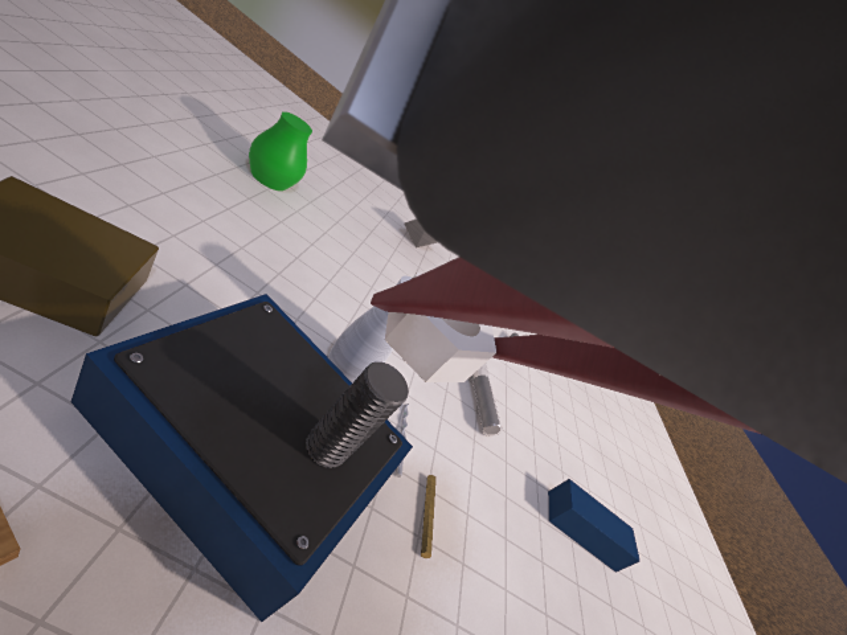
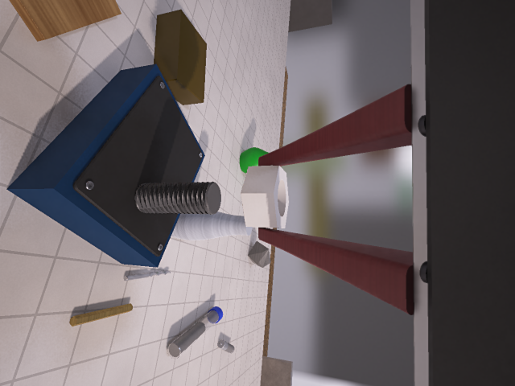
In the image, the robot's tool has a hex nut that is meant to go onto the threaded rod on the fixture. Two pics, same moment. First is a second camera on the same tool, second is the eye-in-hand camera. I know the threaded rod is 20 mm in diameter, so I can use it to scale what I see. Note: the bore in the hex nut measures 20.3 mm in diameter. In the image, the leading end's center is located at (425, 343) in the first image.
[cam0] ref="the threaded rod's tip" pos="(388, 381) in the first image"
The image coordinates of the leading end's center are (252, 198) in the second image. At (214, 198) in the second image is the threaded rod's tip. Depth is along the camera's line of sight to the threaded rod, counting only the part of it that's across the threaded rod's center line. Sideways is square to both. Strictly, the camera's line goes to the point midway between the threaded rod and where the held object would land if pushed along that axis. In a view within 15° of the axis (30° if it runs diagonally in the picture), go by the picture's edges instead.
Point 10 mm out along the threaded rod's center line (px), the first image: (403, 365)
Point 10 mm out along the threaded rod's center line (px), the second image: (230, 198)
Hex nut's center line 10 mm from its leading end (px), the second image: (269, 198)
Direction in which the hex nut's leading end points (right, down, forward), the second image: [-0.95, 0.01, 0.31]
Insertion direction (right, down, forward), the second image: [-0.96, 0.00, 0.29]
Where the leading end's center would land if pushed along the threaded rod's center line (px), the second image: (214, 198)
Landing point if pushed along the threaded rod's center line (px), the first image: (388, 383)
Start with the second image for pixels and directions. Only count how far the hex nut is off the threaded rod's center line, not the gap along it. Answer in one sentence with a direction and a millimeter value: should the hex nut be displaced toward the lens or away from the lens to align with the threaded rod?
It should be displaced 1.0 mm away from the lens.
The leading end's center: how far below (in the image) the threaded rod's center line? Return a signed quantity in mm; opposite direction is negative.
0.0
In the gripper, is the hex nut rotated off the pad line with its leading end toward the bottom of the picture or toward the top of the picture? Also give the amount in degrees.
0°
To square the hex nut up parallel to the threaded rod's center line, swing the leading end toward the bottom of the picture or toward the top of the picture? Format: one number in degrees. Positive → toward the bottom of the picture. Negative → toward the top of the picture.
0
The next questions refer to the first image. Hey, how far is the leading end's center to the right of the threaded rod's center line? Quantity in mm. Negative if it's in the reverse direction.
0.5
